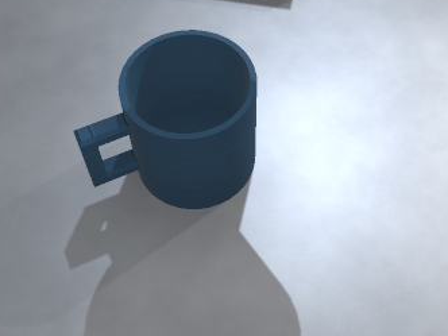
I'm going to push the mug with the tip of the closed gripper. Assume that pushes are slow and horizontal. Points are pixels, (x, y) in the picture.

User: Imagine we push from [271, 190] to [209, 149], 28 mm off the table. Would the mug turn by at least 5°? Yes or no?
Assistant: No
